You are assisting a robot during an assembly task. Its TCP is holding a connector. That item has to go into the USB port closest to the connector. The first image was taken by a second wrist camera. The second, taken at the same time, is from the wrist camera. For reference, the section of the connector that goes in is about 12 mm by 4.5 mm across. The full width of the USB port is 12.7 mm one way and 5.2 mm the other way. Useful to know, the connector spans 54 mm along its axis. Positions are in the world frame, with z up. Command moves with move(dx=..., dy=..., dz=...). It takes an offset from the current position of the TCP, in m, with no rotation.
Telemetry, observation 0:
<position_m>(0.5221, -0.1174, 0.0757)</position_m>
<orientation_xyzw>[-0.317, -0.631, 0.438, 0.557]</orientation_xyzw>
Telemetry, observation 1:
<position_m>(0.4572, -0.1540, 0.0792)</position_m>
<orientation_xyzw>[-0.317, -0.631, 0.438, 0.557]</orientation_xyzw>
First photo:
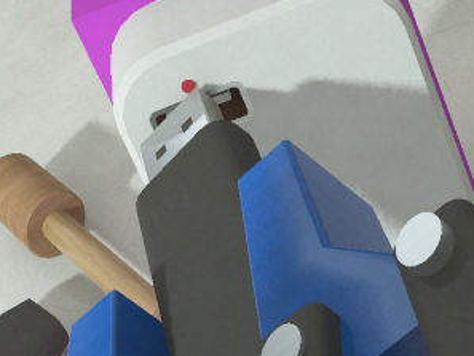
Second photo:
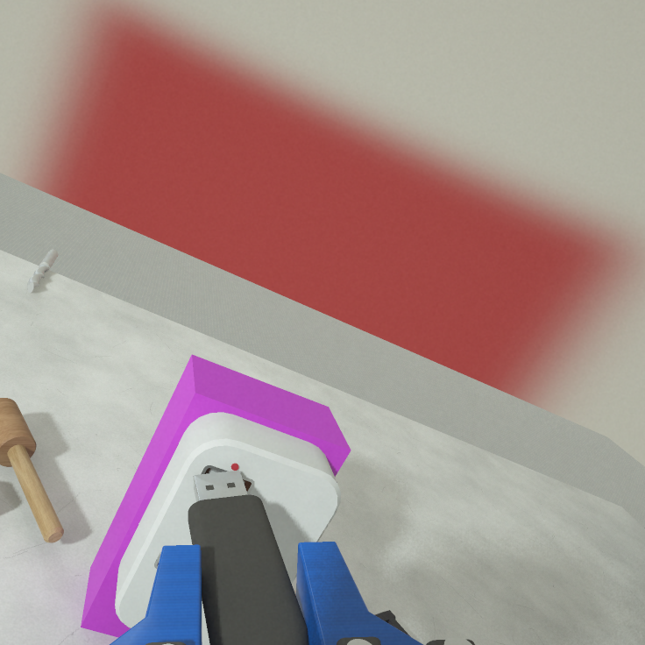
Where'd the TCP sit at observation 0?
(0.5221, -0.1174, 0.0757)
